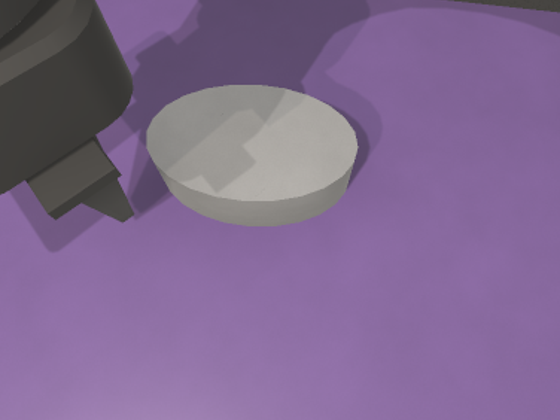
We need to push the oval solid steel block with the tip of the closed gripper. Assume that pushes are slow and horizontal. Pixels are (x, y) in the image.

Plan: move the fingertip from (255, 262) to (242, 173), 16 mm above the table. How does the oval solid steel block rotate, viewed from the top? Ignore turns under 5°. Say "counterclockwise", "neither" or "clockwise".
clockwise
